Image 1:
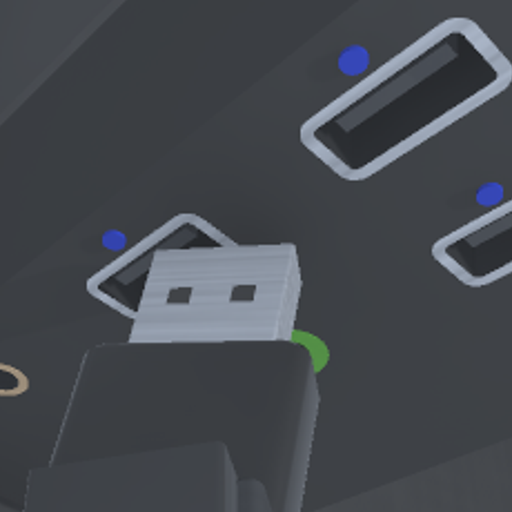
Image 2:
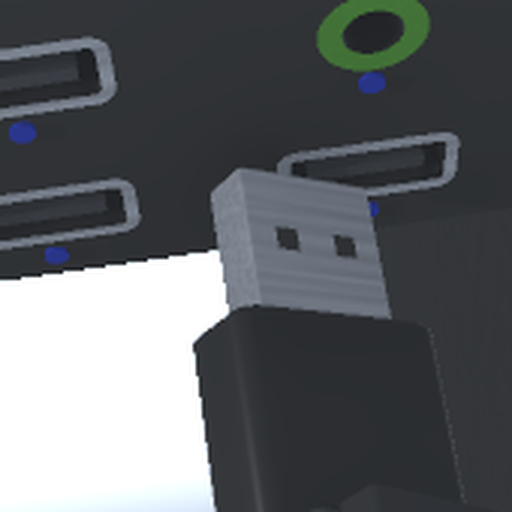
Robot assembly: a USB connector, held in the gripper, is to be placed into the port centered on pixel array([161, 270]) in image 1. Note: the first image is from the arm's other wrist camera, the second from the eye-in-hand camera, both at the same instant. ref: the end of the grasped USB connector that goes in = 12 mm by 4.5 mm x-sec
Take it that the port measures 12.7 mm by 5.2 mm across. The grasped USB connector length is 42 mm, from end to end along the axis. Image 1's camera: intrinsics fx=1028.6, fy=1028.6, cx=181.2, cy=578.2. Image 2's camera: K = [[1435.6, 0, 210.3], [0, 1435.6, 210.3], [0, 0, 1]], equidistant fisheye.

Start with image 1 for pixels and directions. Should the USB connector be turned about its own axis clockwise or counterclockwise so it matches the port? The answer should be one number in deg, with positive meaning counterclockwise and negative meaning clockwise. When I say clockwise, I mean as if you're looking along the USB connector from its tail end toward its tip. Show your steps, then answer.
Across its tip, its midline runs from (161, 269) to (298, 262)
Matched to the port, that would run from (180, 297) to (281, 231)
So it's rolled about 33° clockwise
Answer: 33
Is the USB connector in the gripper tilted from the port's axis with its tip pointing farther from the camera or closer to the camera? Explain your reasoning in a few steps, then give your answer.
If it were straight, the USB connector would be seen about 50° from end-on
It's seen about 44° from end-on
Its tail end leans 50 - 44 = 6° closer to the camera, so its tip points farther from the camera
Answer: Farther
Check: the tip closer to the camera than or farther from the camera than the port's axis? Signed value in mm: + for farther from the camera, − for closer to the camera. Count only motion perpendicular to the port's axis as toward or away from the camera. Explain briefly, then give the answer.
Image 1: tip at (228, 266), port at (161, 270)
Image 2: tip at (288, 189), port at (368, 170)
Let g be the gap along the axis, d the offset away from image 1's camera, and s the offset to the right in image 1
s ≈ 5.8 mm
In image 1 it looks -1.1 mm out along the axis: 0.77 g + 0.64 d - 0.03 s = -1.1
In image 2 it looks 0.0 mm out along the axis: 0.82 g - 0.28 d - 0.5 s = 0.0
Solving: g = 2.2 mm, d = -4.0 mm
Answer: -4.0
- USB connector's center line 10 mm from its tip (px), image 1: (206, 354)
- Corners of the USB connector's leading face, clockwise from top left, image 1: (154, 248), (295, 241), (302, 283), (167, 288)
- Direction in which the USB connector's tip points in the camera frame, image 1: [0.19, -0.85, 0.49]
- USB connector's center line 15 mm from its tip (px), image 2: (319, 369)
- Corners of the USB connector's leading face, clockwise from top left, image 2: (208, 192), (238, 164), (366, 186), (334, 211)
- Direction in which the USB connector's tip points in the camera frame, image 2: [-0.13, -0.89, 0.44]
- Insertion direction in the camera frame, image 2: [-0.13, -0.81, 0.57]
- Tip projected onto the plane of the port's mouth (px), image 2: (284, 167)
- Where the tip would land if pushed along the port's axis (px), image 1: (230, 246)
